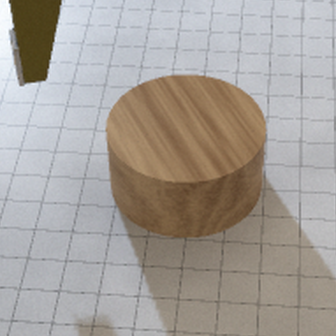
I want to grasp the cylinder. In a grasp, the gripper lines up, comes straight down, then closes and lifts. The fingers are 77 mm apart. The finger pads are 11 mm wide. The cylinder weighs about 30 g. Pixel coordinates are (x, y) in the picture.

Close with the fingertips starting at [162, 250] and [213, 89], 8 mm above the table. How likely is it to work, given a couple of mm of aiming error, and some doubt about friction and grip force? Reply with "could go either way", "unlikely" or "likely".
likely
